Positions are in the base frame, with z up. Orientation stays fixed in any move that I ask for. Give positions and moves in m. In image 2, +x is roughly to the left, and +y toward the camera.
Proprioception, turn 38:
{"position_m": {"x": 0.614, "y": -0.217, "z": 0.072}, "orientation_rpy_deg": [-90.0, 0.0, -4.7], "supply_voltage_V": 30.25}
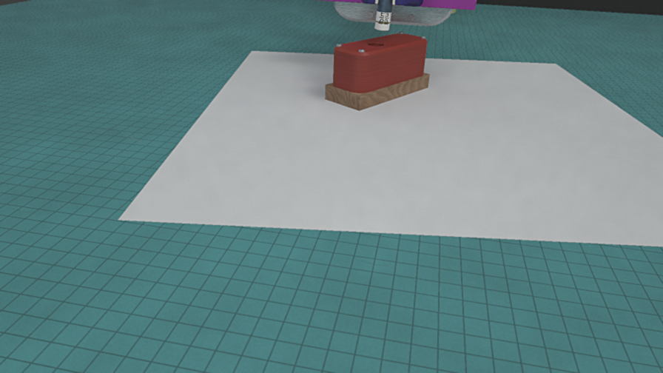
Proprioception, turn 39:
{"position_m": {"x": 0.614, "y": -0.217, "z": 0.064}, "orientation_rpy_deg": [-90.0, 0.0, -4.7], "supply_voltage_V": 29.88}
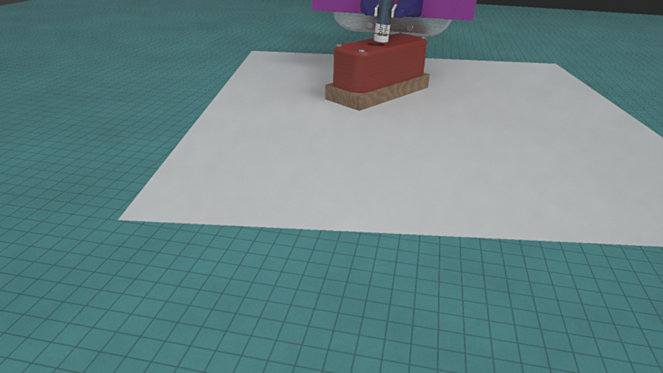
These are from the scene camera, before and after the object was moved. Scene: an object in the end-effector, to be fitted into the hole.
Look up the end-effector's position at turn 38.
{"x": 0.614, "y": -0.217, "z": 0.072}
